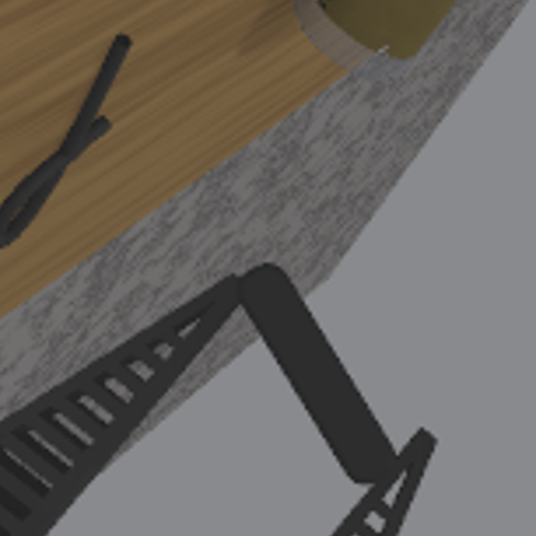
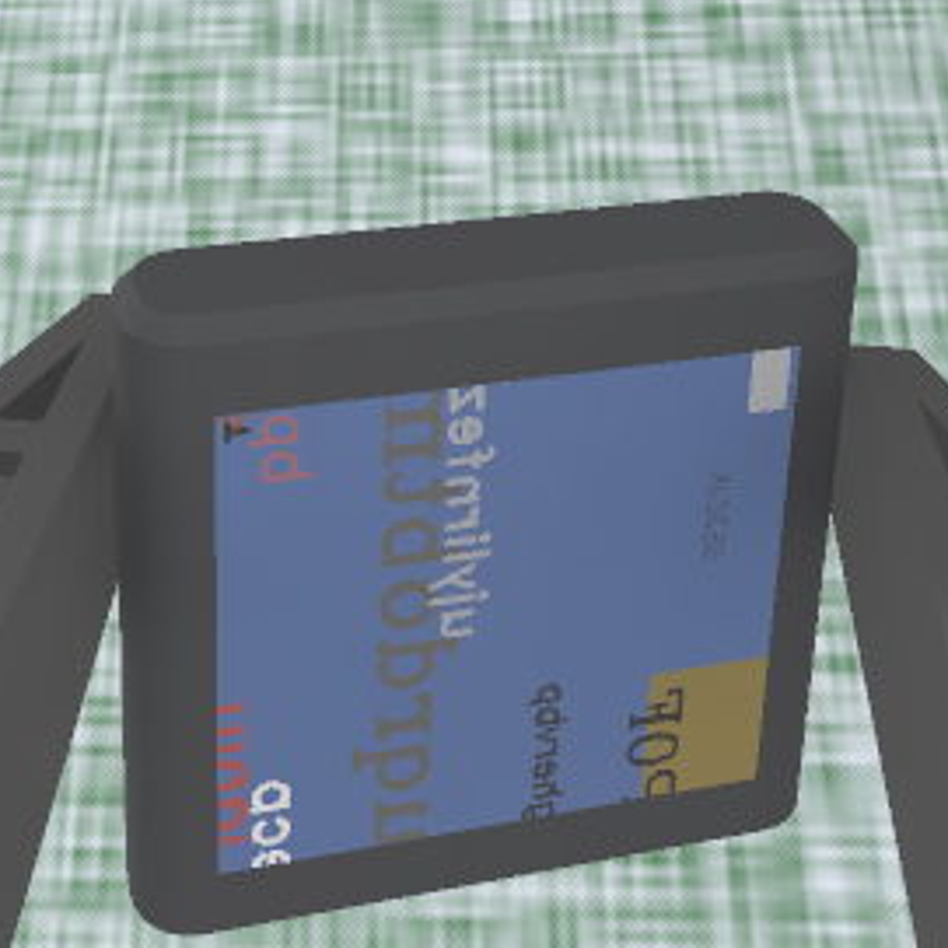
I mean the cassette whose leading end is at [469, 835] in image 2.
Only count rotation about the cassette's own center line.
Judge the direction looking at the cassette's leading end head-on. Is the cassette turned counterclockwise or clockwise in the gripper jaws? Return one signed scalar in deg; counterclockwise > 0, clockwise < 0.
-19.1
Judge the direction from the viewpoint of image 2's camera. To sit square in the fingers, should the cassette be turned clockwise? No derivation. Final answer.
yes
